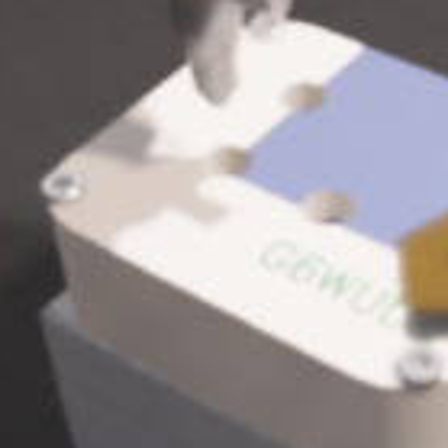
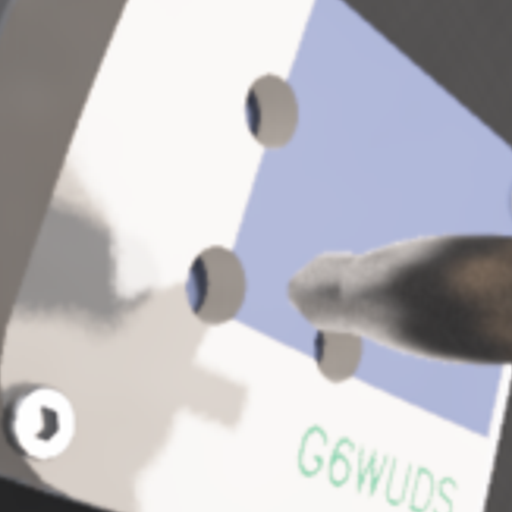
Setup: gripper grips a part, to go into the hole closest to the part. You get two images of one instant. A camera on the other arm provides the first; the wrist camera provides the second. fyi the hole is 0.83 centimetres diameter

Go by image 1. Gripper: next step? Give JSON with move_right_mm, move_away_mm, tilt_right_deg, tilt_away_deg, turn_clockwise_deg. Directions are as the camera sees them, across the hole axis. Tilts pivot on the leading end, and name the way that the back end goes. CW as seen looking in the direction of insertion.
{"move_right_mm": 0.0, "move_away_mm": 0.0, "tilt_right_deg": 0, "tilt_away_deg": 0, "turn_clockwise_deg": 0}
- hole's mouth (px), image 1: (226, 161)
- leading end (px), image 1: (218, 102)
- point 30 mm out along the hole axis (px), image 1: (206, 3)
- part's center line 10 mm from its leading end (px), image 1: (211, 49)
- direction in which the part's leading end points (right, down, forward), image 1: [0.02, 0.76, 0.65]
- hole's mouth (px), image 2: (216, 285)
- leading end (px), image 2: (299, 290)
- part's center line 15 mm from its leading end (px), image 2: (422, 297)
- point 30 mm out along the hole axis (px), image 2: (450, 298)
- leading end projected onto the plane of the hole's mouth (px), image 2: (216, 285)
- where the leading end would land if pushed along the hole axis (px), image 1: (226, 161)
